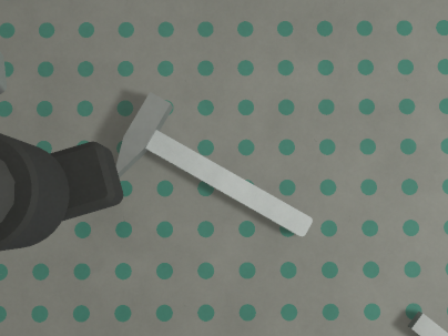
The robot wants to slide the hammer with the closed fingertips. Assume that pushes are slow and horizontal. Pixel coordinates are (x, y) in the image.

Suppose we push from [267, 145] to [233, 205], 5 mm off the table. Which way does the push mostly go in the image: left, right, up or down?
down

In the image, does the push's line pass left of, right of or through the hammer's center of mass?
Right of it

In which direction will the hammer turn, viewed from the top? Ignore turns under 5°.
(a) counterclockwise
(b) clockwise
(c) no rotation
b
